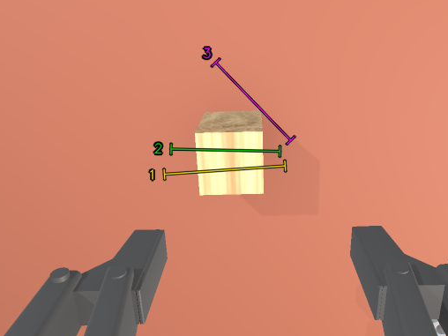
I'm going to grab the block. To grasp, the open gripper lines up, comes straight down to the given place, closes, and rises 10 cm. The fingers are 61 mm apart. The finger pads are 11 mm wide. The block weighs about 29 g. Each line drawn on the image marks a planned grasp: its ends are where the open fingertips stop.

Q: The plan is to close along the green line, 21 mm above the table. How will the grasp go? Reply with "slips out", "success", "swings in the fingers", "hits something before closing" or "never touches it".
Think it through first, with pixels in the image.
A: Open fingertips: (171, 149) and (279, 151)
Way in: clear.
The fingers overlap it by 21 mm from their tips.
Width at the pads: 33 mm
Once gripped, the pads press on it head-on.
Weight: about 29 g
Center of mass: (232, 150), 1 mm horizontally from the middle of where it's gripped
The pads can hold that.
Answer: success
